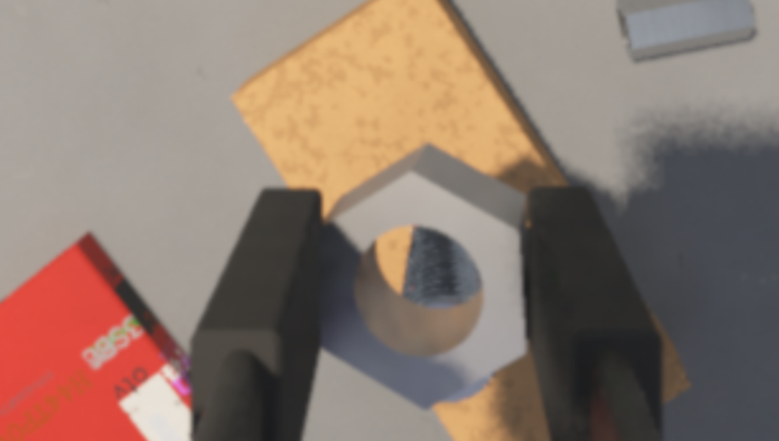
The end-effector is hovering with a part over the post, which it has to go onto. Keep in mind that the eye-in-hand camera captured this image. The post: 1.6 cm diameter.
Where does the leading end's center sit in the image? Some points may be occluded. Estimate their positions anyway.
[434, 249]
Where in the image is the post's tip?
[446, 352]
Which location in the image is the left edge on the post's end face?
[397, 348]
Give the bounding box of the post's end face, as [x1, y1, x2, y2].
[397, 303, 496, 401]
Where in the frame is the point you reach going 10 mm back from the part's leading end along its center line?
[423, 279]
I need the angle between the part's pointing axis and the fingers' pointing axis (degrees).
9°
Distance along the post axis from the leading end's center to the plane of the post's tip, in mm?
10.4 mm
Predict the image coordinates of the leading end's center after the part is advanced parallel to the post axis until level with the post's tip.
[437, 221]
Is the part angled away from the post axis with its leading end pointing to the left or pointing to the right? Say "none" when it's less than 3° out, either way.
right
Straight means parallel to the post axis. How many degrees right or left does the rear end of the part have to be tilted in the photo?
7° right.
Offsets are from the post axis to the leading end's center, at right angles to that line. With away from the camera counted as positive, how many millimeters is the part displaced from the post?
-19.0 mm
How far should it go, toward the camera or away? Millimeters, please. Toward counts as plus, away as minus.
-19.0 mm
